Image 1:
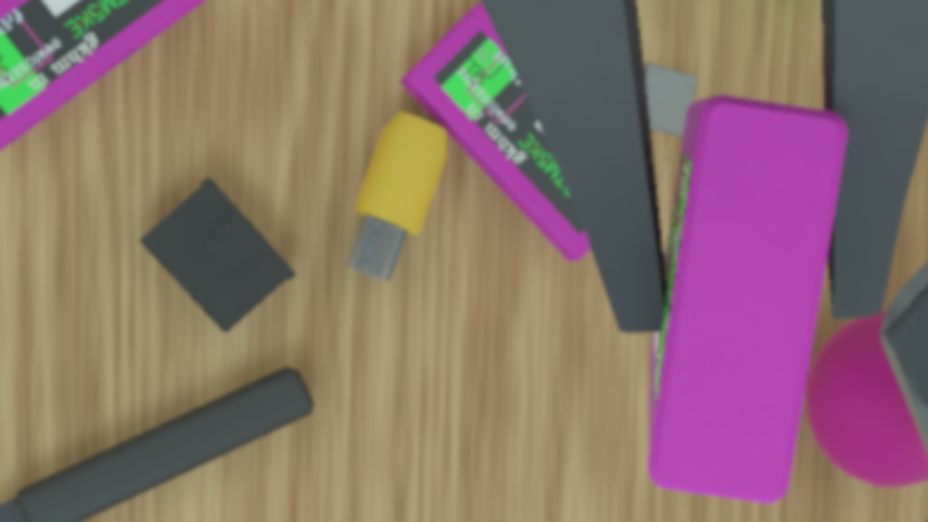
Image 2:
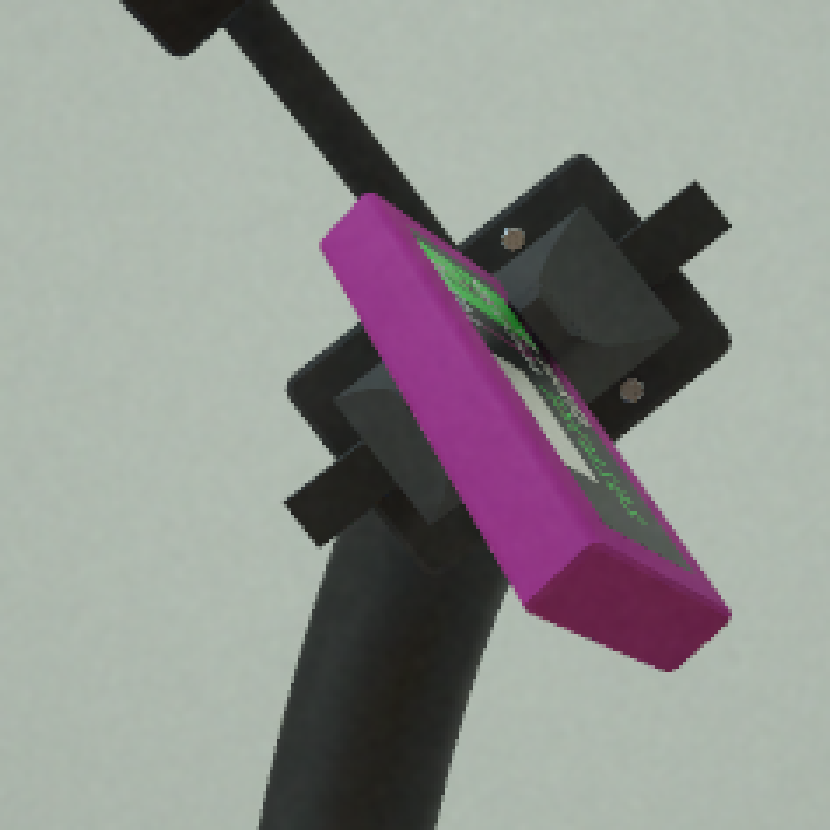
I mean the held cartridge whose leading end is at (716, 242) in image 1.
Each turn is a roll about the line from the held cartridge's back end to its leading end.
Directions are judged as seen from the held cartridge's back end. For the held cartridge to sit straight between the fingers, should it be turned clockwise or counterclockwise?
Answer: Counterclockwise
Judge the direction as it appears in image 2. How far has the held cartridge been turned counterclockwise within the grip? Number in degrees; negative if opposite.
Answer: 13
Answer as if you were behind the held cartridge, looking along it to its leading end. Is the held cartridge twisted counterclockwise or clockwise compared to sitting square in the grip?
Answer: Clockwise
